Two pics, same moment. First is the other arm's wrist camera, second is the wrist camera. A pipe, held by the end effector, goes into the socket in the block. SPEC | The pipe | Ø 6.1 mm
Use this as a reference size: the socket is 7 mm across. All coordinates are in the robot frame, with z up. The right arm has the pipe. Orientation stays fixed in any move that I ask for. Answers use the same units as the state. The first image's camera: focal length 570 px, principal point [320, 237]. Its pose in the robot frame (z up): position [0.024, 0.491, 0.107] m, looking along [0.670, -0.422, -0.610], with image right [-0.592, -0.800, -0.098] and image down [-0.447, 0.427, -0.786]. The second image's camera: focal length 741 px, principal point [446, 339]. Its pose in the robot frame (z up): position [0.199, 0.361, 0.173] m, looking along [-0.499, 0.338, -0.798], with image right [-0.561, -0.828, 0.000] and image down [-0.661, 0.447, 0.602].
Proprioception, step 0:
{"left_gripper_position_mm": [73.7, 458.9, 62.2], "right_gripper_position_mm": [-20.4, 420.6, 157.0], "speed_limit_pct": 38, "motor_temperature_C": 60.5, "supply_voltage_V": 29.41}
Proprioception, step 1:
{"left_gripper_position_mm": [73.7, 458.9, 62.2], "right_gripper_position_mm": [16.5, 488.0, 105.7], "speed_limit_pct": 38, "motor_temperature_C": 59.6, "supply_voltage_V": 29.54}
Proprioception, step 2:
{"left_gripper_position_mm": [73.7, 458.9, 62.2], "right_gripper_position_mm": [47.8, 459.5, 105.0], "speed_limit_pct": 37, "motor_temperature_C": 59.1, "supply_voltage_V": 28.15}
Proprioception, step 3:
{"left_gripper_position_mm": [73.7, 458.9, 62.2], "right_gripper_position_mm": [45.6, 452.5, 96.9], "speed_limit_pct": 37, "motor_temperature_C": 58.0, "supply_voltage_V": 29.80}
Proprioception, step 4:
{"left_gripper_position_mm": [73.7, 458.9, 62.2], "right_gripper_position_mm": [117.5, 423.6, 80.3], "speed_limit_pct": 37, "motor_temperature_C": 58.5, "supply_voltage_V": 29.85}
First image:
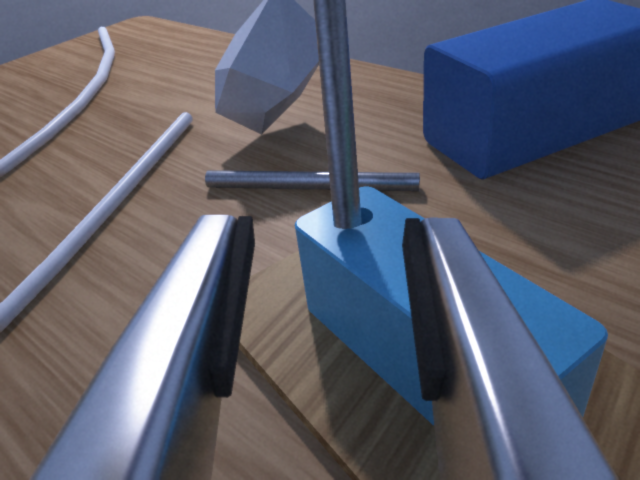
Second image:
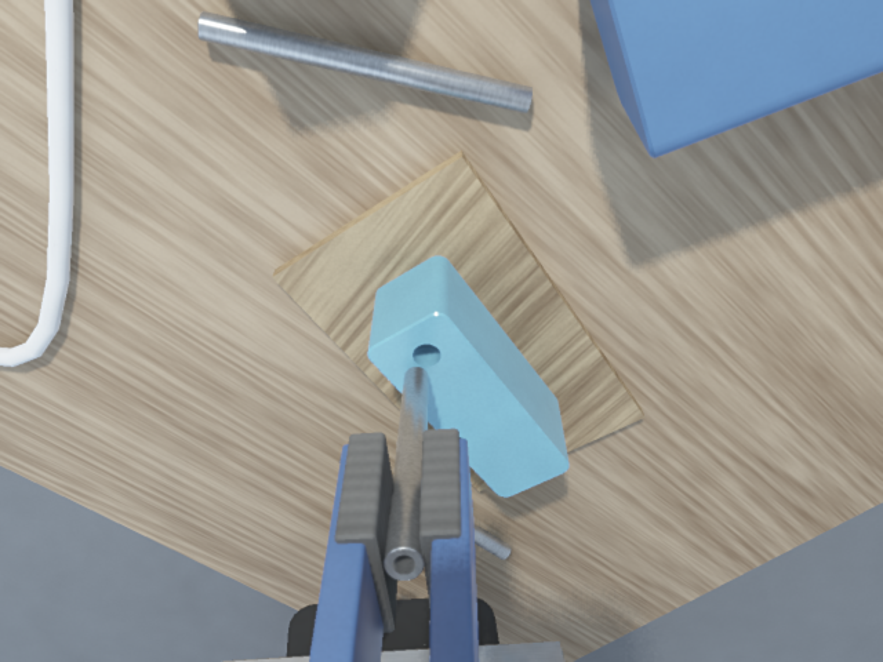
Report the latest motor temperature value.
58.5 C

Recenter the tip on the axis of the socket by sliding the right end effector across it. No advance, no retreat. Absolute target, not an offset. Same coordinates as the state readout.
[120.5, 418.4, 80.3]
